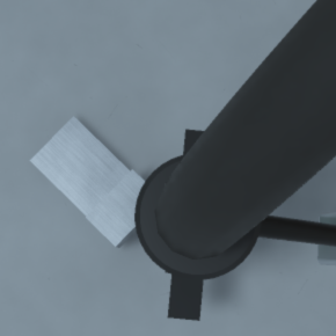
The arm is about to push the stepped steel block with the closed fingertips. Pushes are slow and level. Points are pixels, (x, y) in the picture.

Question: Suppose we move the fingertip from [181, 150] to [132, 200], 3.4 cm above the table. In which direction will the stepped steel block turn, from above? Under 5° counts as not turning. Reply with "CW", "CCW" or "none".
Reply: CW
